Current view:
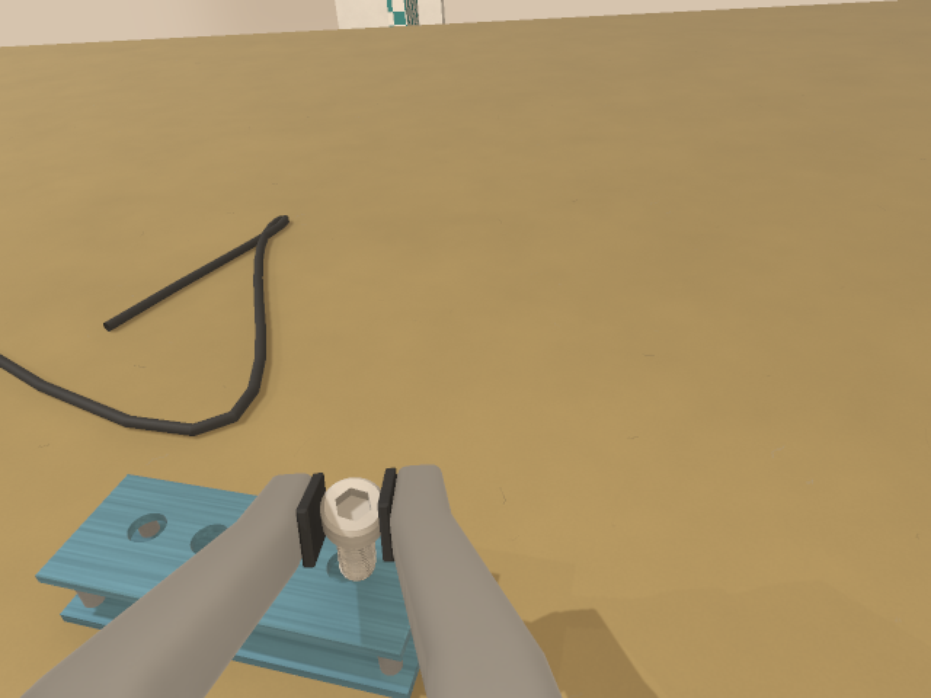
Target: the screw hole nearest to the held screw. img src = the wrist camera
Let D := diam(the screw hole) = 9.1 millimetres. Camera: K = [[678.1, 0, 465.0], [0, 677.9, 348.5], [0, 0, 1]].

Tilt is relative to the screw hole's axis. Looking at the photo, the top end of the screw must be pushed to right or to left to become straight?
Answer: left

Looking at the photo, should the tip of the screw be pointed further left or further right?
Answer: It should be pointed further right.

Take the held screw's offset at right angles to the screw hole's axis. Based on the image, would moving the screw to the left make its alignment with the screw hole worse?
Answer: No

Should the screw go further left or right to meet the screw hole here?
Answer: left

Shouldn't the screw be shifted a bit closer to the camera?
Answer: No

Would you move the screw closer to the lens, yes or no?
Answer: No

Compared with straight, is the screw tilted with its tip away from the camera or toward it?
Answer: It's tilted with its tip away from the camera.

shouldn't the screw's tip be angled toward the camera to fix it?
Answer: yes
